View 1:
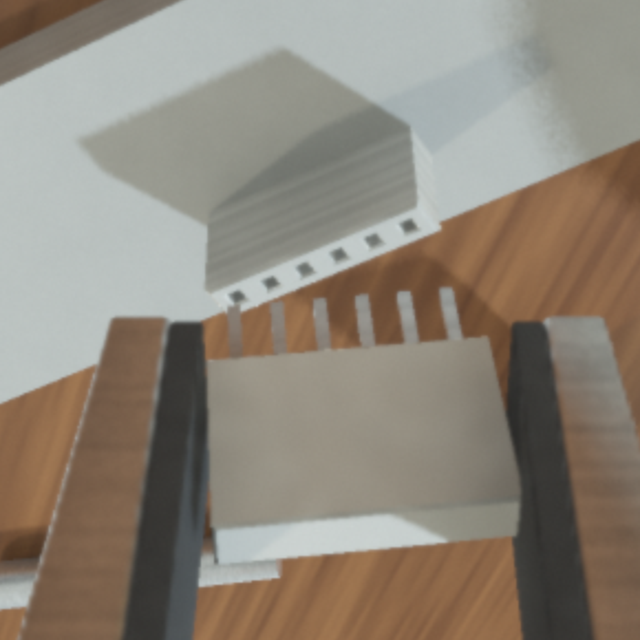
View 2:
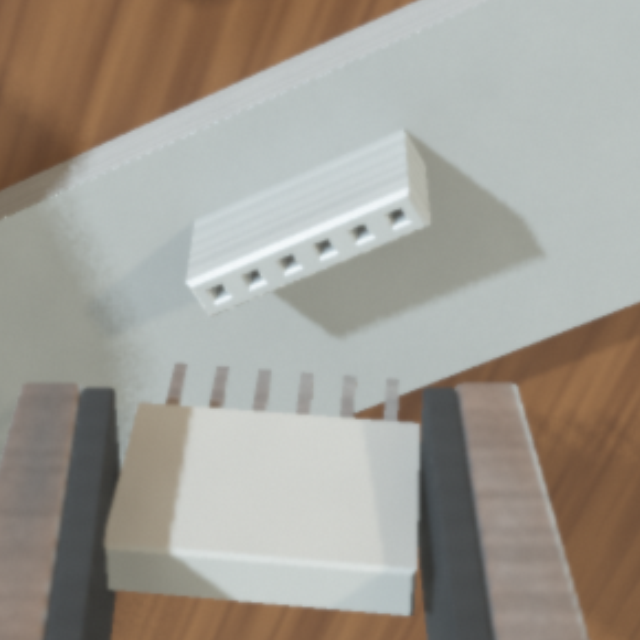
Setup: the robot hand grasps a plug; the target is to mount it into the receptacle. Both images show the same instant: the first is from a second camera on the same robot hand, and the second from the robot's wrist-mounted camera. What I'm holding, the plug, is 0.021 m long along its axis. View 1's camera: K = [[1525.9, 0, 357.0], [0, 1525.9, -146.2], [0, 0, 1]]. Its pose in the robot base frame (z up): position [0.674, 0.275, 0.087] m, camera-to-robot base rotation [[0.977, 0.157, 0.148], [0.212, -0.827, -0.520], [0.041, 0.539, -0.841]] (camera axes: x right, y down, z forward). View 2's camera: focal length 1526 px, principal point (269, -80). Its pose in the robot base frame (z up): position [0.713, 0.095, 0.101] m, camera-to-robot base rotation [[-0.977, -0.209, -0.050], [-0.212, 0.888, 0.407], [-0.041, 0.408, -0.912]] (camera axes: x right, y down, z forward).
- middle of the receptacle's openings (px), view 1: (321, 263)
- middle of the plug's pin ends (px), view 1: (340, 301)
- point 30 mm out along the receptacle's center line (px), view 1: (329, 579)
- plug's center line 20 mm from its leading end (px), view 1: (367, 518)
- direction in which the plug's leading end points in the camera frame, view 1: [-0.10, -0.53, 0.84]
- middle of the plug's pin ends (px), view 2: (286, 375)
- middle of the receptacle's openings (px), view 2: (306, 256)
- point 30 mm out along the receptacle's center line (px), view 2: (298, 523)
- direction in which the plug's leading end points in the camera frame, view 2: [0.10, -0.41, 0.90]
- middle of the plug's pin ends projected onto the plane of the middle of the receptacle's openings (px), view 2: (289, 306)
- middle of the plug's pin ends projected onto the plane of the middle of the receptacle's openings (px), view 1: (337, 220)
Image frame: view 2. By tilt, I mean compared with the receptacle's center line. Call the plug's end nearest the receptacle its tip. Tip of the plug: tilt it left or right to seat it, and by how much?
Left by 3.7°
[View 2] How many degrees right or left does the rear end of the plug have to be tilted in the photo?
3.7° right.
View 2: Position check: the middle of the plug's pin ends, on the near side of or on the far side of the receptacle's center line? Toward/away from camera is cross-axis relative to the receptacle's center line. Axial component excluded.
far side
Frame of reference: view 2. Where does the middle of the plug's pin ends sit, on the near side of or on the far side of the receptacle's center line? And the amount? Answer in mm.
far side, 5 mm
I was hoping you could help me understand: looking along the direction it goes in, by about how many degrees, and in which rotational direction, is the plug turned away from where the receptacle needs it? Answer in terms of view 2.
28.7° clockwise
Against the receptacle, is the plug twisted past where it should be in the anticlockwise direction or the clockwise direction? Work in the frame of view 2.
clockwise
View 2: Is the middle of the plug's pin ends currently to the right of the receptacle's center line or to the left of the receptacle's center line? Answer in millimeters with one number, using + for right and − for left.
-1
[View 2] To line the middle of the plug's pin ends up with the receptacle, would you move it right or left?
right
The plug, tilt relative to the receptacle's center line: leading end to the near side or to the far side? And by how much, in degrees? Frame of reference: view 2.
near side, 0.6 deg
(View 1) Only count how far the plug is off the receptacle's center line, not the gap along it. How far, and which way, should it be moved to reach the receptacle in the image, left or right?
2 mm left
